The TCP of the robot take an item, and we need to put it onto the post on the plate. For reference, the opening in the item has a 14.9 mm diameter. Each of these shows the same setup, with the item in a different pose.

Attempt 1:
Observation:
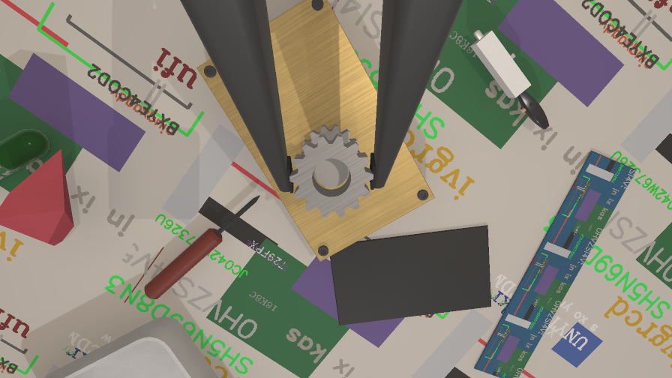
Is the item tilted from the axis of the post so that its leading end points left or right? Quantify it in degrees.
0 degrees
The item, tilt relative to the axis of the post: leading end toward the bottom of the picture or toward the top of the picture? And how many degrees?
0 degrees
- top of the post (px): (331, 171)
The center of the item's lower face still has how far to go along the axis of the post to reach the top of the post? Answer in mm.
Hard to tell when looking along the axis: probably 0 to 10 mm. A look from the side would settle it.

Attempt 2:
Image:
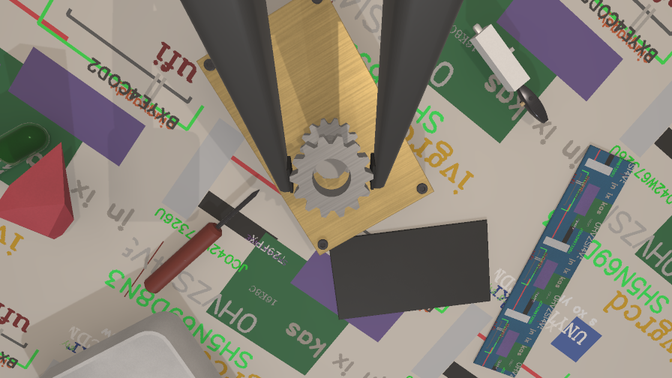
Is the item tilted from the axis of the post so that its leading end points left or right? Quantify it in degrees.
0 degrees
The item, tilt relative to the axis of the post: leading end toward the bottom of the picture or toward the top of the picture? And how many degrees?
0 degrees
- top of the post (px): (330, 162)
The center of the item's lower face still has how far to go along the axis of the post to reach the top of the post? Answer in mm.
Hard to tell when looking along the axis: probably 0 to 11 mm. A look from the side would settle it.

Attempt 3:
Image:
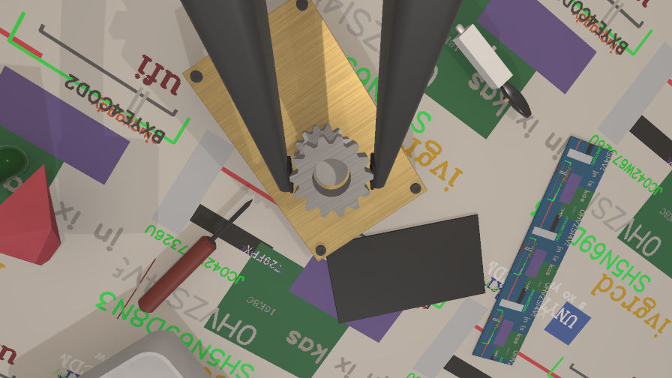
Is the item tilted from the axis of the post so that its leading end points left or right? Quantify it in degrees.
right, 4 degrees
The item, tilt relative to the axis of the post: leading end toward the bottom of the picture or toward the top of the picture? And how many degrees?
0 degrees
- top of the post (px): (331, 170)
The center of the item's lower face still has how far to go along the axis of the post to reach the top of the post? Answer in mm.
Hard to tell when looking along the axis: probably 0 to 10 mm. A look from the side would settle it.

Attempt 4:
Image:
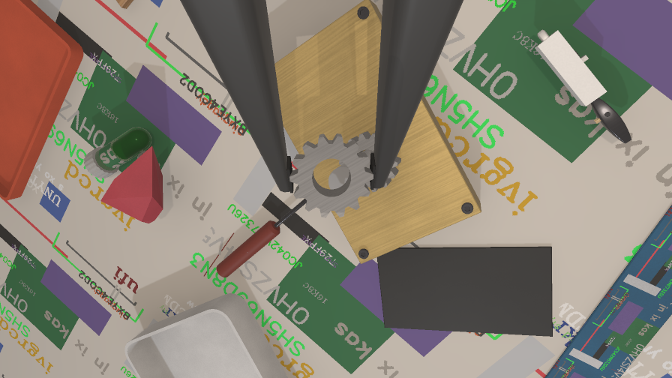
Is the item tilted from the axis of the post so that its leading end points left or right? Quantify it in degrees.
left, 18 degrees
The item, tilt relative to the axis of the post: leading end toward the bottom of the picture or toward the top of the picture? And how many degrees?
down, 2 degrees
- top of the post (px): (343, 182)
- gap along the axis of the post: 6 mm

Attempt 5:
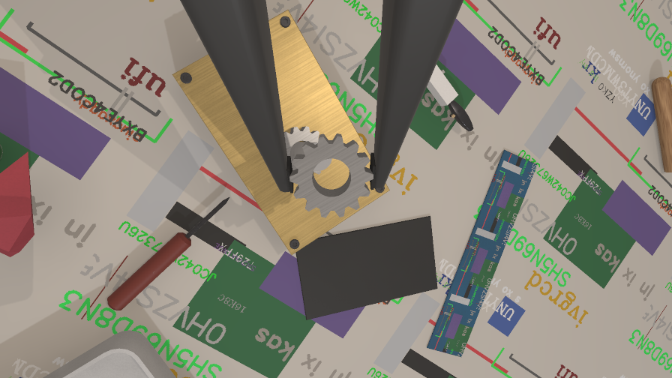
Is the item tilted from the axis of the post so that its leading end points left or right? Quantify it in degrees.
right, 13 degrees
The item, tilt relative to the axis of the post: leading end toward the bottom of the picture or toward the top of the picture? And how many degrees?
up, 5 degrees
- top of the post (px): (318, 156)
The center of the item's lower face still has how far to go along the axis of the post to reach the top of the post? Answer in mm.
Hard to tell when looking along the axis: probably 18 to 39 mm. A look from the side would settle it.

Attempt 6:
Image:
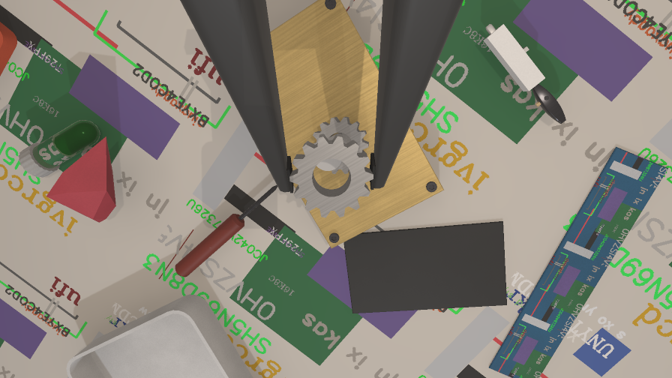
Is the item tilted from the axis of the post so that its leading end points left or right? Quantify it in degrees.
left, 8 degrees
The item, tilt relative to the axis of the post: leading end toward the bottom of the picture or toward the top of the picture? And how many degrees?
up, 1 degree
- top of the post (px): (327, 156)
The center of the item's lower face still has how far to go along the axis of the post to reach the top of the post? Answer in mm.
Hard to tell when looking along the axis: probably 4 to 23 mm. A look from the side would settle it.

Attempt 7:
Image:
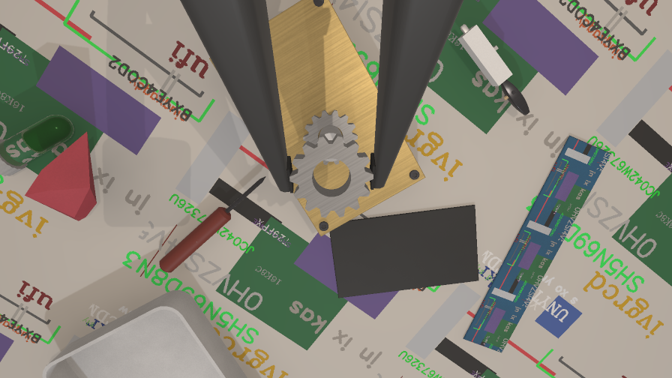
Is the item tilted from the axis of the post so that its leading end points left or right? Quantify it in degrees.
0 degrees
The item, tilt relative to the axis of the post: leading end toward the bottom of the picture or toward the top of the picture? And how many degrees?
0 degrees
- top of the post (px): (331, 147)
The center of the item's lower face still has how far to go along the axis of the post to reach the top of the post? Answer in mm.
Hard to tell when looking along the axis: probably 16 to 36 mm. A look from the side would settle it.

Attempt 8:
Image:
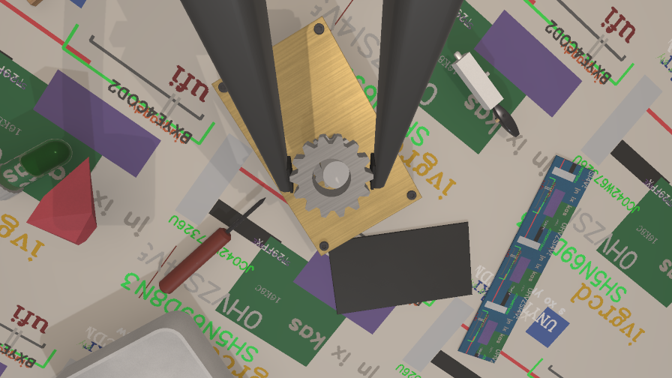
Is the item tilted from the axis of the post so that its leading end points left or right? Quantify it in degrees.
right, 3 degrees
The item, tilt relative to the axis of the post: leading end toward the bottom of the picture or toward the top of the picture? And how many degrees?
up, 1 degree
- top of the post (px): (336, 174)
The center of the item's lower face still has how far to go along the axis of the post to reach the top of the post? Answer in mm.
Hard to tell when looking along the axis: probably 19 to 40 mm. A look from the side would settle it.
